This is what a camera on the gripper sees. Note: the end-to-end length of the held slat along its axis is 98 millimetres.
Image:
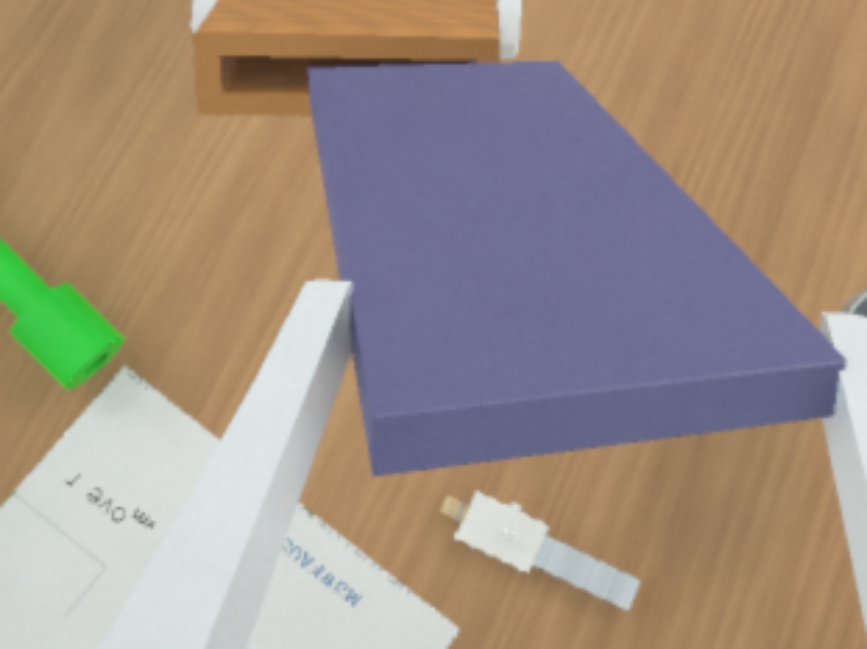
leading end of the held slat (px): [436, 80]
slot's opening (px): [349, 76]
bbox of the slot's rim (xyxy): [219, 55, 476, 96]
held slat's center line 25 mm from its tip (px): [464, 129]
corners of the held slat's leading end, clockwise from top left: [308, 68], [557, 60], [556, 91], [309, 101]
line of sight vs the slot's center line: 21°
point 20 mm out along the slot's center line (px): [336, 126]
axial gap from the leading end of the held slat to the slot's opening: 4.9 mm
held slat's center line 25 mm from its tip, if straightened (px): [431, 146]
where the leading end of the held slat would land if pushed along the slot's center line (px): [437, 69]
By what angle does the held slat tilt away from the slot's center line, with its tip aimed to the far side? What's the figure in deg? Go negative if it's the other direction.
+7
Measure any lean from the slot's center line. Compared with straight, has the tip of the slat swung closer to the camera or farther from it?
farther
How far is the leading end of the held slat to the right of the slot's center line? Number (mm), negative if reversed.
+13.2
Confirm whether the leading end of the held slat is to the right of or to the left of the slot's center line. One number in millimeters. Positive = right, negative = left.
+13.2
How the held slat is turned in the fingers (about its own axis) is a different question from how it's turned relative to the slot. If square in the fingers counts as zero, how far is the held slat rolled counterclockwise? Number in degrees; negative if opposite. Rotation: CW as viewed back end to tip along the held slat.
+1
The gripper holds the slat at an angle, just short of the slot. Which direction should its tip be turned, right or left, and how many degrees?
Right, 9 degrees
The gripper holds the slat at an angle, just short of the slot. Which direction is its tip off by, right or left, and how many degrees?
Left, 9 degrees
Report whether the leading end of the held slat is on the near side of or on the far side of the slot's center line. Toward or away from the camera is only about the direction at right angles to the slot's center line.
near side
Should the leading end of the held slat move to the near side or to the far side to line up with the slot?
far side
